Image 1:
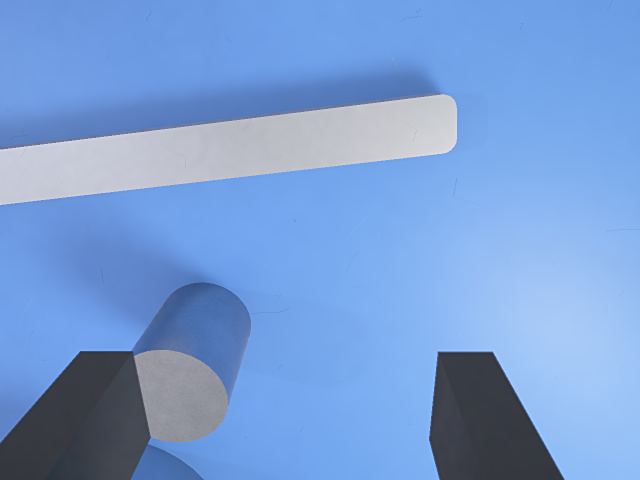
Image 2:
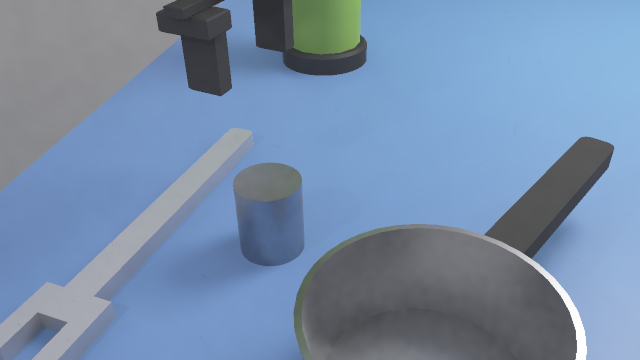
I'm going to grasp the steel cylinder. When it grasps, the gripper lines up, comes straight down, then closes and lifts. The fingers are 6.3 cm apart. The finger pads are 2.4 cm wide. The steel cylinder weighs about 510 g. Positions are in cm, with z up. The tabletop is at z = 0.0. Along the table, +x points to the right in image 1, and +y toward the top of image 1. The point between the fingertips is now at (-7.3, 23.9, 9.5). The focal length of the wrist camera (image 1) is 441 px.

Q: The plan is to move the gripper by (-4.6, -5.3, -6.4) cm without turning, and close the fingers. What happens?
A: It's held firmly, and lifts cleanly.
